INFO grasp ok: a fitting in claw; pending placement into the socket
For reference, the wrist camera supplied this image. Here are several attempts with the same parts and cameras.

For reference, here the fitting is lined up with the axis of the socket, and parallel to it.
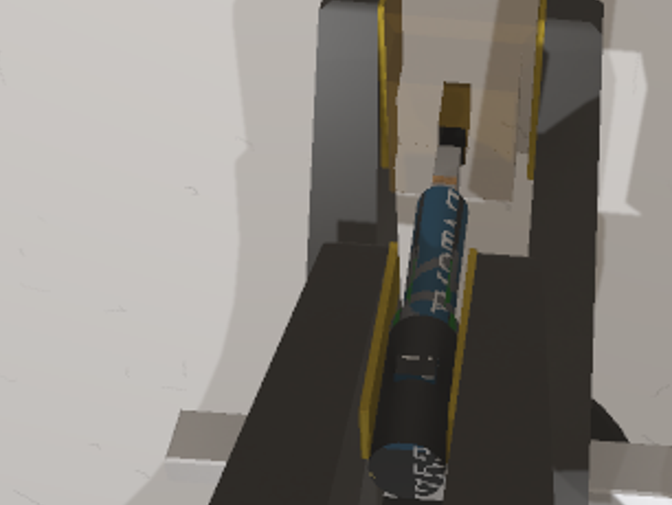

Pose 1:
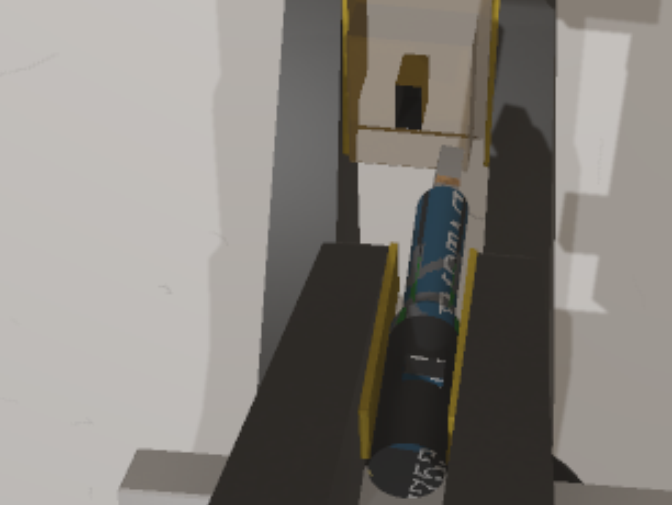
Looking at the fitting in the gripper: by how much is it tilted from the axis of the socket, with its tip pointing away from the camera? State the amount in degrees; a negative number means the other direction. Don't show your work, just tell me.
-11

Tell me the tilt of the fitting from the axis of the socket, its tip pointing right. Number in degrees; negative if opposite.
-2

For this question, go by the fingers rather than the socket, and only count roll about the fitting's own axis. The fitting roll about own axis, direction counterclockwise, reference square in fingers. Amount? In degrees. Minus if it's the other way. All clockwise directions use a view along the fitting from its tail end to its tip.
-9

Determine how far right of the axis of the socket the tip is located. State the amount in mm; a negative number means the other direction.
6.3

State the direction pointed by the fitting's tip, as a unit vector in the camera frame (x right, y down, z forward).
[0.03, -0.78, 0.63]

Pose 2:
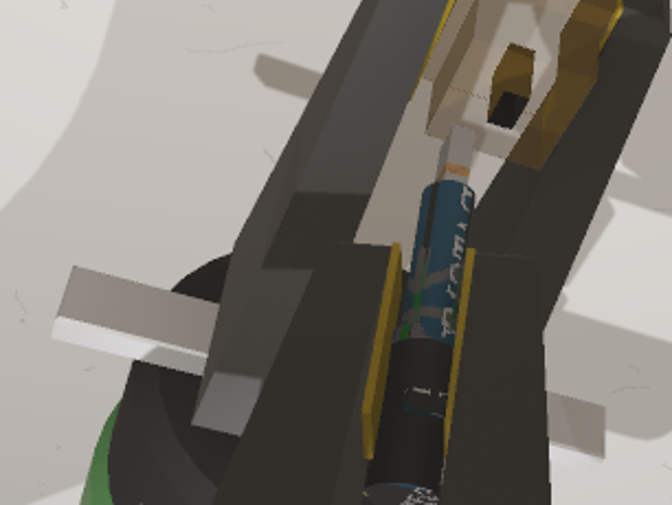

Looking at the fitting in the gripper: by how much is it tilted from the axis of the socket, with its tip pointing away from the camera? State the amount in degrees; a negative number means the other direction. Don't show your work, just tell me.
-10

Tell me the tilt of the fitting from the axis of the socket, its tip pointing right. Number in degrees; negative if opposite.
1

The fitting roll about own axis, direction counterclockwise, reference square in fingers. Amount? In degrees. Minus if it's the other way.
-16

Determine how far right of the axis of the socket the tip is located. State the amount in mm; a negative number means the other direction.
-5.5

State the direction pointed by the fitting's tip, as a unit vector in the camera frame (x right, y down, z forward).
[0.10, -0.91, 0.41]

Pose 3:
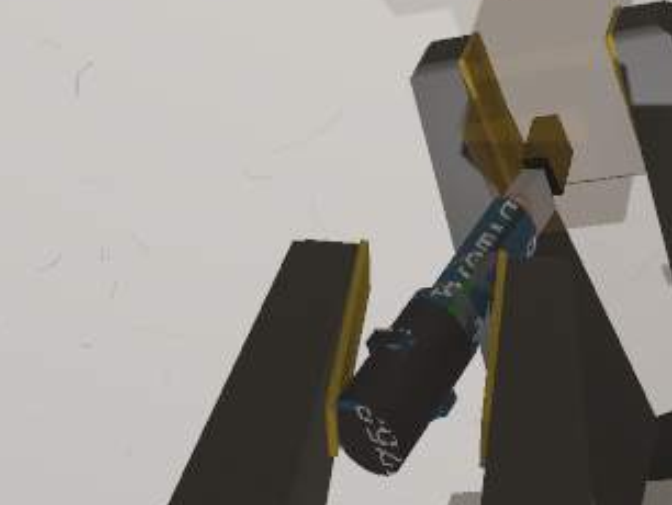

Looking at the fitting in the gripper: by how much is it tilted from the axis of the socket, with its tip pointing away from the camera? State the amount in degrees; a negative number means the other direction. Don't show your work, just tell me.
2

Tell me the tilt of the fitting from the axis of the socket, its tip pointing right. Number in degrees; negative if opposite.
14

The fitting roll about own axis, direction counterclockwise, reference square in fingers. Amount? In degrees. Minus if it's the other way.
21

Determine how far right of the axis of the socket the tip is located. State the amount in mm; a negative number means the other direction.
0.0

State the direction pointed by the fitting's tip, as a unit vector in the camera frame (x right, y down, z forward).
[0.37, -0.63, 0.68]

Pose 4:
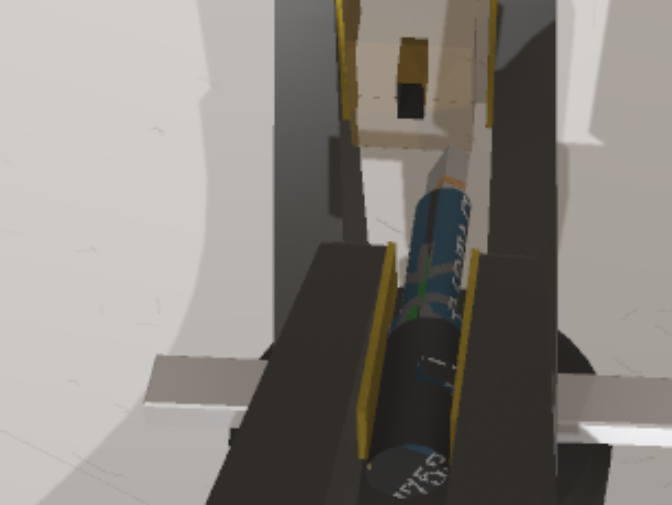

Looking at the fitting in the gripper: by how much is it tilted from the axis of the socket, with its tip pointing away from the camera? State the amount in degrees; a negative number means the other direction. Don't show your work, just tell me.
4

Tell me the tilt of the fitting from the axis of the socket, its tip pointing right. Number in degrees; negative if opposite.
2

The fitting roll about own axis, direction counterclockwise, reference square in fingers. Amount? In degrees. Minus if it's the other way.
-26

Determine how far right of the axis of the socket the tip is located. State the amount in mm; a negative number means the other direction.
5.4

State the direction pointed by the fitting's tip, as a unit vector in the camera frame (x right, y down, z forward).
[0.03, -0.78, 0.63]

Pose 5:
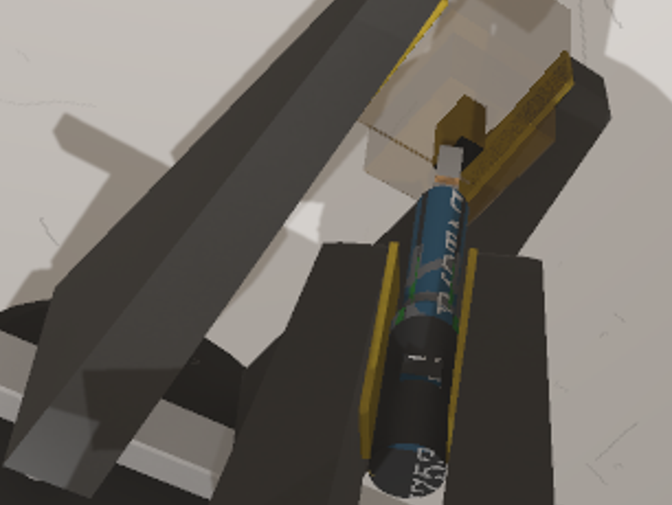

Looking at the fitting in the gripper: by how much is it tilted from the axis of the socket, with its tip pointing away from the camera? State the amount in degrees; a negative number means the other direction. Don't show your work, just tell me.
-4

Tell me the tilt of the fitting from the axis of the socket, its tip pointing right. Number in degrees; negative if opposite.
2

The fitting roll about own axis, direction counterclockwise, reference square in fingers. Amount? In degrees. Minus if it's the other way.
-7

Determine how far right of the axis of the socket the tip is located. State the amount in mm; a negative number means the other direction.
-1.1

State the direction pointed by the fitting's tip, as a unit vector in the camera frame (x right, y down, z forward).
[0.03, -0.78, 0.63]

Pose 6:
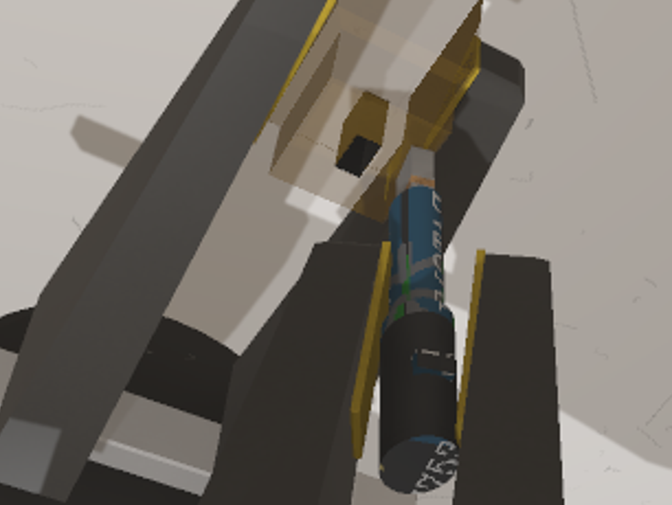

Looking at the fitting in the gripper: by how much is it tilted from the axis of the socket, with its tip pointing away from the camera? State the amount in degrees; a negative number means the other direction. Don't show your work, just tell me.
2

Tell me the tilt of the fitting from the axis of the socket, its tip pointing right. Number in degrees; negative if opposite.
-6

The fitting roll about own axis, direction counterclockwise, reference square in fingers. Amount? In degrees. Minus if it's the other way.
-18

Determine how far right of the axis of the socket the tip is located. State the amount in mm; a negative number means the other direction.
6.8

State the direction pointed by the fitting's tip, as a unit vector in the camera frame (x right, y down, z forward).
[-0.09, -0.76, 0.65]

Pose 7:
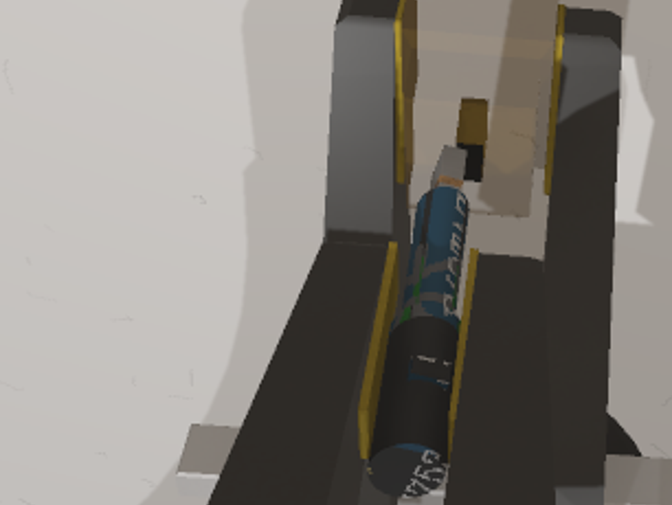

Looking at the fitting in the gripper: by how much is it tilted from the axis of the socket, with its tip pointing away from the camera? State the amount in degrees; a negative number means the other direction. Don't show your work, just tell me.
0

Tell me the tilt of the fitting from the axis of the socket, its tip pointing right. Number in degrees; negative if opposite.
0

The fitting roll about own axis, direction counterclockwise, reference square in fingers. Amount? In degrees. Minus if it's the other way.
-16

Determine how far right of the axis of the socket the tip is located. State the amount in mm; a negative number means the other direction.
-2.3

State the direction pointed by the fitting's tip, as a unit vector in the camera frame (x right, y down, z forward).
[0.03, -0.78, 0.63]
